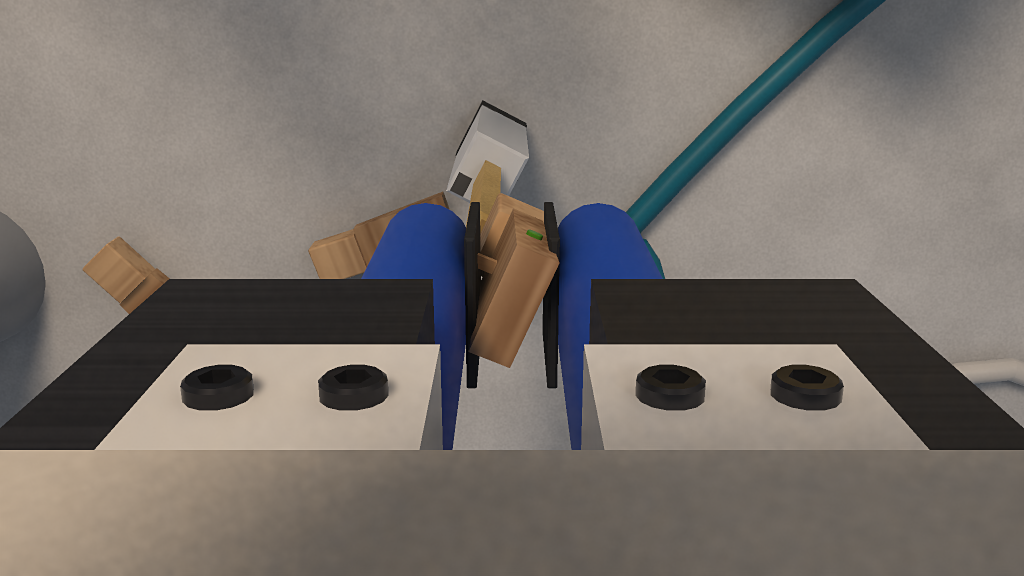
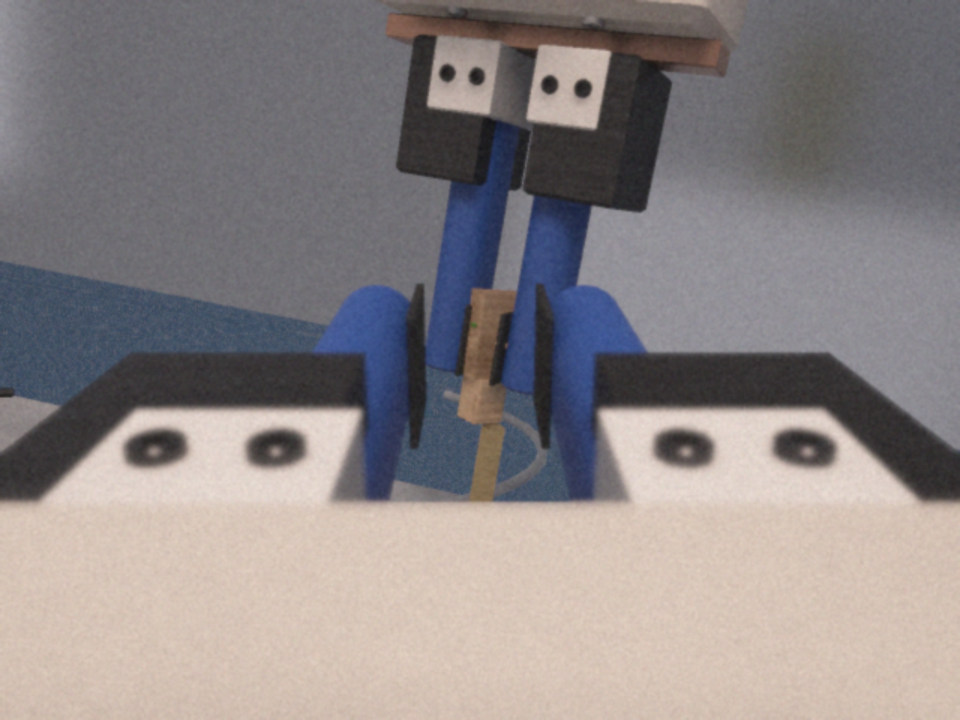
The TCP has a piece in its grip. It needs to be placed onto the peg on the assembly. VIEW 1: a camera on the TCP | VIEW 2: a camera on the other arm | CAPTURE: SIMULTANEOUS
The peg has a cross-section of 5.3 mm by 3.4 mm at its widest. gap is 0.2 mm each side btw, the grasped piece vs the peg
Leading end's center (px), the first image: x=509, y=230
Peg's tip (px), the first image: x=481, y=231
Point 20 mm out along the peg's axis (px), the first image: x=476, y=271
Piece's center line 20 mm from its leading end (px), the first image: x=511, y=270
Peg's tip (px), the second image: x=493, y=424
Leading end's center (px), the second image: x=479, y=419
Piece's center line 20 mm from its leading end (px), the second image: x=490, y=346
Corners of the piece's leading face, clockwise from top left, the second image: x=456, y=416, x=483, y=413, x=502, y=422, x=474, y=425
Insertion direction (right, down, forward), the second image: [-0.16, 0.96, 0.22]
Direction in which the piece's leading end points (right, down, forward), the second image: [-0.15, 0.97, 0.21]
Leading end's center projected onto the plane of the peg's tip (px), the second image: x=479, y=420
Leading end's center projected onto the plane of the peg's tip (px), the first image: x=509, y=230

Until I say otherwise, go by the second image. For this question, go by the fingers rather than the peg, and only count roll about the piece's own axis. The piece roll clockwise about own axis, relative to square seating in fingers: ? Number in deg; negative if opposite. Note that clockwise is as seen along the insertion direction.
23.5

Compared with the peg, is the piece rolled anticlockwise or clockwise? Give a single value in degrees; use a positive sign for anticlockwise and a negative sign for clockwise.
3.9

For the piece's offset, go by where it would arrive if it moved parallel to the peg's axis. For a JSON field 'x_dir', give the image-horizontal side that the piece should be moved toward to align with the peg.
right

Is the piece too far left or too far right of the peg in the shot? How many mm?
Left, 4.1 mm

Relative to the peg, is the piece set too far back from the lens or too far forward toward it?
Too far back from the lens, 1.5 mm.

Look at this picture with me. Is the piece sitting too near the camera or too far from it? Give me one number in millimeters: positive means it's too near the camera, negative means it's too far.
-1.5 mm

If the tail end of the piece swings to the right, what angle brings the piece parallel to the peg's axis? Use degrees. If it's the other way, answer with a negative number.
0.6
